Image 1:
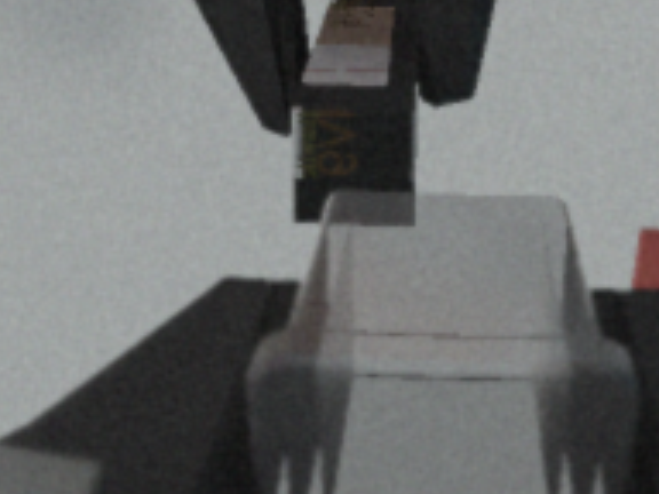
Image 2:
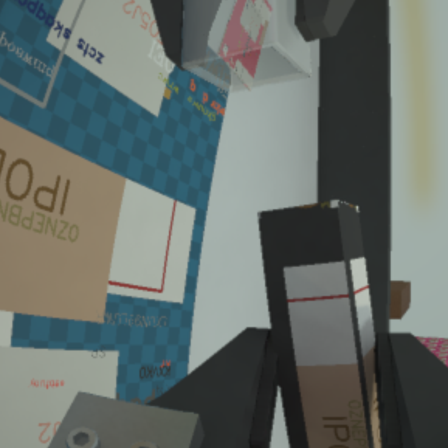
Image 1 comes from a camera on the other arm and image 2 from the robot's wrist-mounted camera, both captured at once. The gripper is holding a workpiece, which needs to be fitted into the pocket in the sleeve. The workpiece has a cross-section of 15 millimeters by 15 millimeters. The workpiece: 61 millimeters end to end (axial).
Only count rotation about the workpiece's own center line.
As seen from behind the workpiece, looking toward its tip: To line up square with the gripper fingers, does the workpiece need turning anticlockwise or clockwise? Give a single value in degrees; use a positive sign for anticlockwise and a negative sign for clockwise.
-17

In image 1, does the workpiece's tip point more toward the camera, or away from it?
toward
